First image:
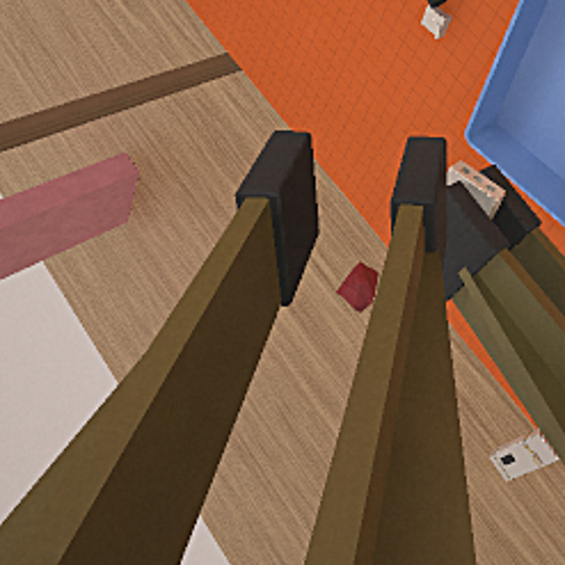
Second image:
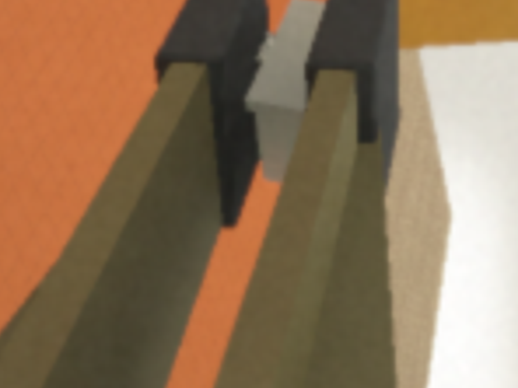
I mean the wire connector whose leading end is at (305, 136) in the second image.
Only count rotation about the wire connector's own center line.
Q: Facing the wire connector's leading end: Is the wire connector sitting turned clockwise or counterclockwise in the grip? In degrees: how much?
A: 8° counterclockwise

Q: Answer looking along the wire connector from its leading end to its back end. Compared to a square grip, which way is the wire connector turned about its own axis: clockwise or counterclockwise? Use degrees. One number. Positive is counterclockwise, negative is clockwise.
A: 8

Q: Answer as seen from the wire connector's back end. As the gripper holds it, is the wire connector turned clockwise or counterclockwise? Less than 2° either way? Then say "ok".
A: Clockwise

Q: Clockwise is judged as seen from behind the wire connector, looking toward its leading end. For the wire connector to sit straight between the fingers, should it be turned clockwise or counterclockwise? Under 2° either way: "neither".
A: Counterclockwise
